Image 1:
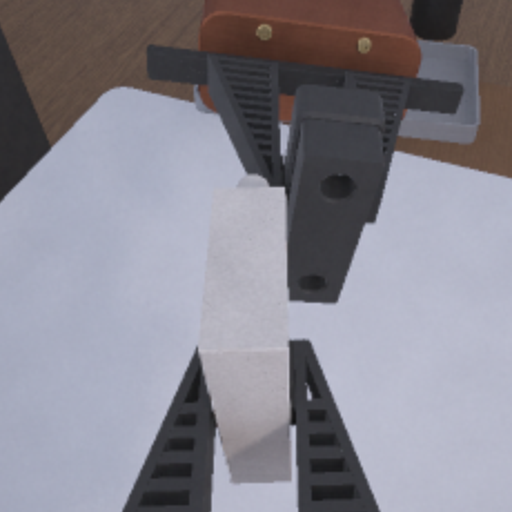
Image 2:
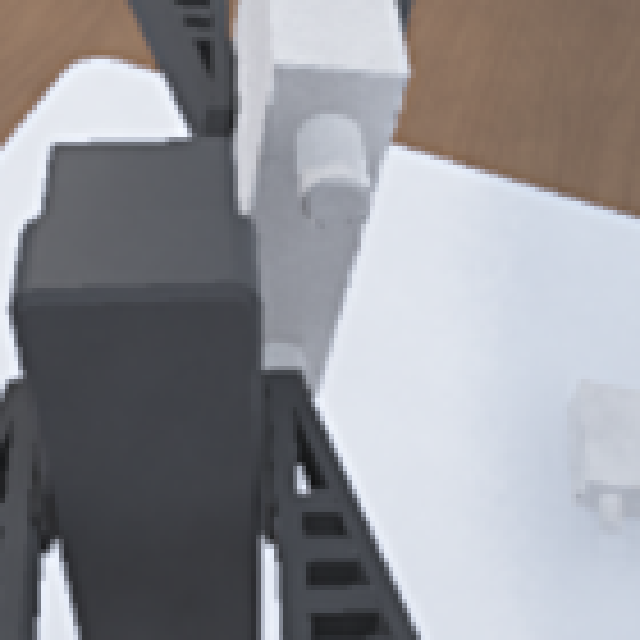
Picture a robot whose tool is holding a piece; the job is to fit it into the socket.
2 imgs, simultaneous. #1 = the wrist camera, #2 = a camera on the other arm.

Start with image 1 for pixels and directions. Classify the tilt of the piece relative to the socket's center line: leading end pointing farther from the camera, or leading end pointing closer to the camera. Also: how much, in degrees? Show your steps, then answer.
If it were straight, the piece would be seen about 51° from end-on
It's seen about 46° from end-on
Its rear end leans 51 - 46 = 5° closer to the camera, so its leading end points farther from the camera
Answer: Farther, 5 degrees
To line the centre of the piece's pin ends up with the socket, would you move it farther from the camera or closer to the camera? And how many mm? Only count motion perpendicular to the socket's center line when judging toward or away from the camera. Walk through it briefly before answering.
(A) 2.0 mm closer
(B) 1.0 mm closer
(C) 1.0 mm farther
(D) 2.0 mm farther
Image 1: leading end at (258, 245), socket at (323, 242)
Image 2: leading end at (305, 325), socket at (160, 345)
Let g be the gap along the axis, d the offset away from image 1's camera, and s the offset to the right in image 1
s ≈ -16.9 mm
In image 1 it looks -0.1 mm out along the axis: 0.77 g + 0.64 d + 0.05 s = -0.1
In image 2 it looks 2.6 mm out along the axis: 0.71 g - 0.7 d + 0.04 s = 2.6
Solving: g = 2.6 mm, d = -2.0 mm
Answer: D
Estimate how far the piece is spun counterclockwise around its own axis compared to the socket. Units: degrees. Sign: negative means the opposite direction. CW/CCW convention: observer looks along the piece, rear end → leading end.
8
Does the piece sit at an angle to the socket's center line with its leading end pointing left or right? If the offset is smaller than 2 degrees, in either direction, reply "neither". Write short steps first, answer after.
Leading end at (258, 245)
50 mm back along its center line: (254, 422)
If it were straight, that would be at (253, 431)
The difference has a component of 2.3 px right
At about 4.87 px/mm, that's 2.3 / 4.87 = 0.5 mm
Its rear end leans asin(0.5 / 50) = 1° that way, so its leading end points left
Answer: neither
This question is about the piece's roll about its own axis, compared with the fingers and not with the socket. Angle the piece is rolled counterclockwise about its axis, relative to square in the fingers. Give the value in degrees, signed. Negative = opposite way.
0
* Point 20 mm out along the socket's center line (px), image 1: (326, 305)
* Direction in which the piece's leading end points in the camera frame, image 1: [-0.04, -0.79, 0.61]
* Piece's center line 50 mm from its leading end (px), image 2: (281, 65)
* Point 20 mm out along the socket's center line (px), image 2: (162, 234)
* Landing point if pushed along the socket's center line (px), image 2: (307, 341)
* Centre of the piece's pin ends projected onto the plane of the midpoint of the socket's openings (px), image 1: (258, 237)
